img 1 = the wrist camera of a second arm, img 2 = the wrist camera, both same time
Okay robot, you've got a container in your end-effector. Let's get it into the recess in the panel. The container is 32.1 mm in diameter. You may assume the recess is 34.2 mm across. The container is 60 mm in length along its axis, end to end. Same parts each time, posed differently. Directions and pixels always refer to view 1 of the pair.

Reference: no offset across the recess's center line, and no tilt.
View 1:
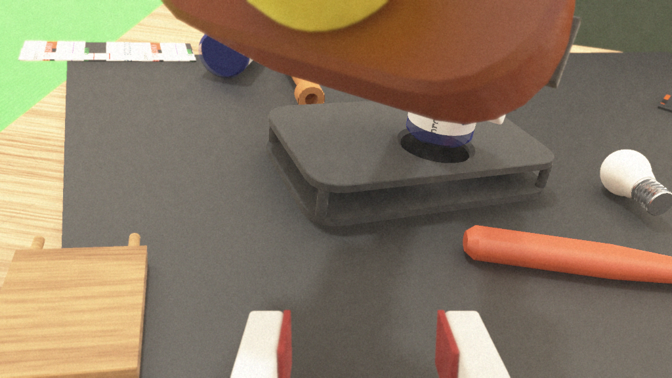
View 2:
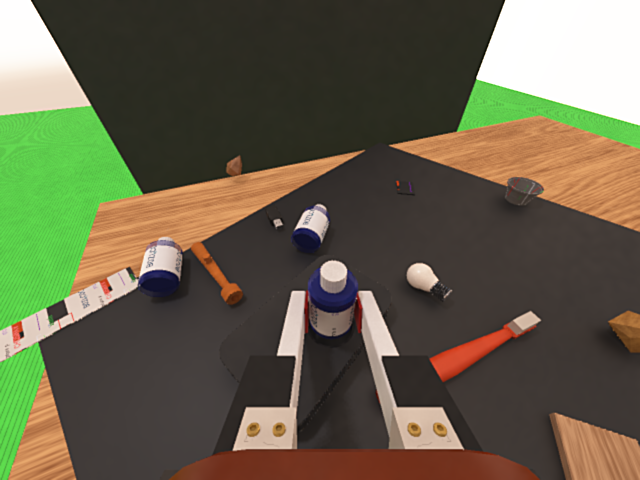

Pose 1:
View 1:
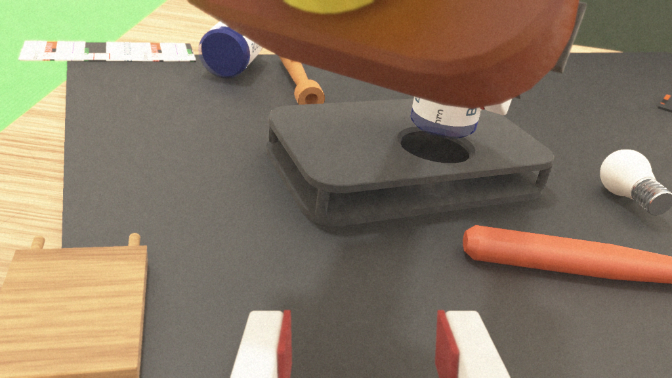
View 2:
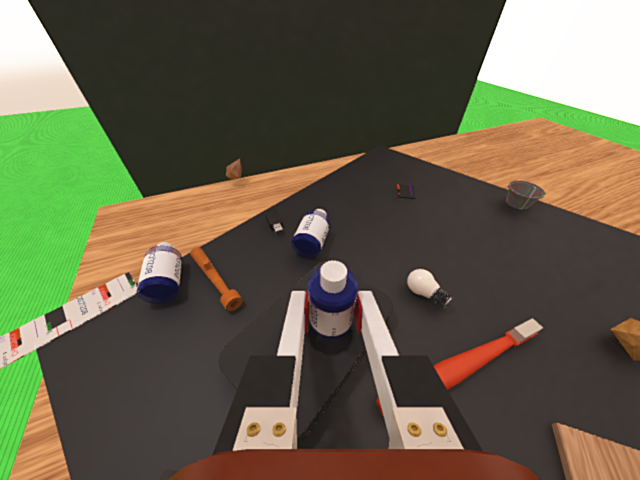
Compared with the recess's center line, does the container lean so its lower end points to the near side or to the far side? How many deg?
0.0°
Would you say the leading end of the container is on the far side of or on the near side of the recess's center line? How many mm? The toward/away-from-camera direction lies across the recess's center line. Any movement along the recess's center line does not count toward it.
4.9 mm to the far side
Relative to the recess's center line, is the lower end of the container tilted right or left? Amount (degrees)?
0.0°
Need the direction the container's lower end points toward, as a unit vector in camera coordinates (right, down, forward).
[-0.12, 0.85, 0.52]

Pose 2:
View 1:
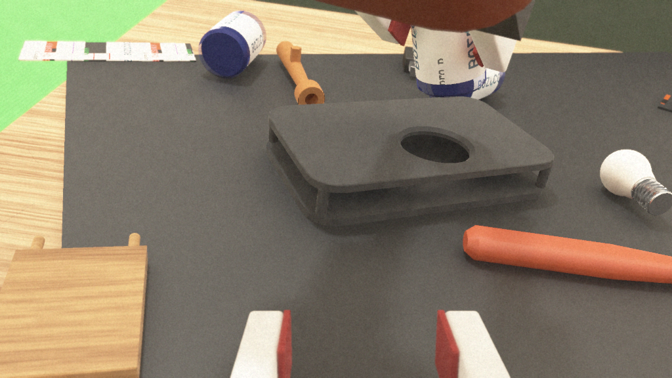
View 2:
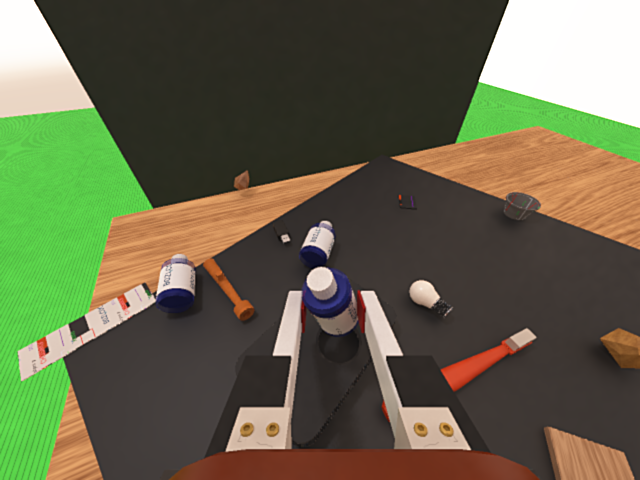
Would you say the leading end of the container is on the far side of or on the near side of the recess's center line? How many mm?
6.5 mm to the far side
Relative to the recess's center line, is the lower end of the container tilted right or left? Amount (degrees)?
16.0° right
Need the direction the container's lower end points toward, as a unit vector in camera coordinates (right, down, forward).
[0.17, 0.85, 0.51]

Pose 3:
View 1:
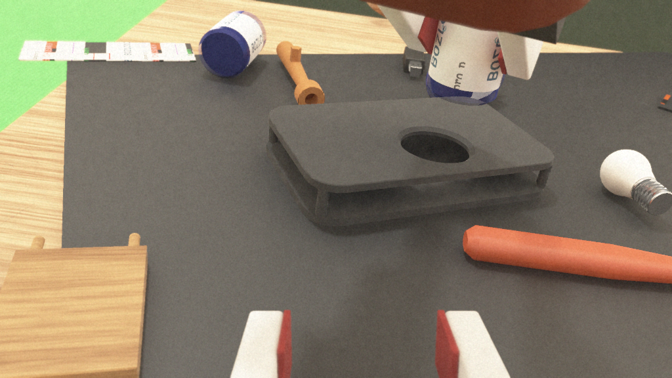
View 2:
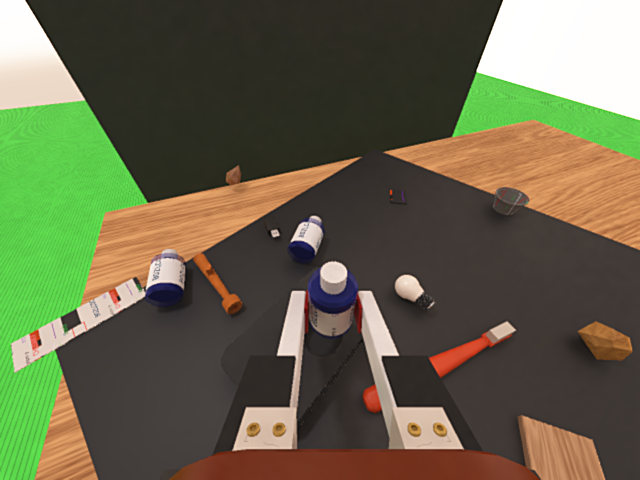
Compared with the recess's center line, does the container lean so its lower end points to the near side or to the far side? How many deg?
0.0°
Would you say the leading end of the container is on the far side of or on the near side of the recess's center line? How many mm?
3.0 mm to the near side
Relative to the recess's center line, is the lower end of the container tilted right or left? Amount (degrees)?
0.0°
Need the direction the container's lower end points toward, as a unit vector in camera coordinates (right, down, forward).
[-0.12, 0.85, 0.52]
